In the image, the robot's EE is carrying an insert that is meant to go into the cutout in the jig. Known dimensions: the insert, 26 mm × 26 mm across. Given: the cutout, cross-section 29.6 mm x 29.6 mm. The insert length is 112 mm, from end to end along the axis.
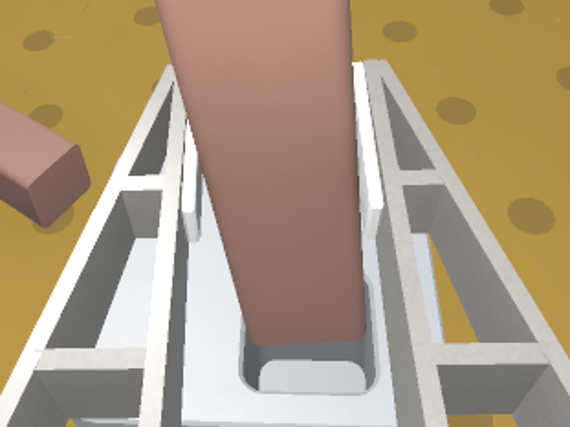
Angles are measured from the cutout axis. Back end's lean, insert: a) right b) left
b

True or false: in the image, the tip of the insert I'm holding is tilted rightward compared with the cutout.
True

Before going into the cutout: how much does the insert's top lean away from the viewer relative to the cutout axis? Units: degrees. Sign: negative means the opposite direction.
-3

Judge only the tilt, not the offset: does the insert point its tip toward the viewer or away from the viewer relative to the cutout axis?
away

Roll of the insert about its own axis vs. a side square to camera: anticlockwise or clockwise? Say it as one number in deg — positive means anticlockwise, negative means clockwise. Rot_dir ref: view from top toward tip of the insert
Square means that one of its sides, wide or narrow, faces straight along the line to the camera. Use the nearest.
-5

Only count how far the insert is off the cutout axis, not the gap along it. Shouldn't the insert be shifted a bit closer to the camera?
Yes

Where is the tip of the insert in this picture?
(303, 287)

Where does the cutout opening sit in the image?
(308, 326)

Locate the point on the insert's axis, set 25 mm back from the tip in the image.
(294, 226)

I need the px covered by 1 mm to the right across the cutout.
4.3

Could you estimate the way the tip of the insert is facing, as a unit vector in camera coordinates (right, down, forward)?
[0.13, 0.74, 0.66]

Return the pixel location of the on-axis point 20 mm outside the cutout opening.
(305, 277)

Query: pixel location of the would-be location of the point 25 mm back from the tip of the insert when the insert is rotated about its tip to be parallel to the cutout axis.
(300, 220)

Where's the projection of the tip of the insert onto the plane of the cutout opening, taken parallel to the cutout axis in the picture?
(305, 310)

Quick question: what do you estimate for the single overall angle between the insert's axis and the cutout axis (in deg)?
4
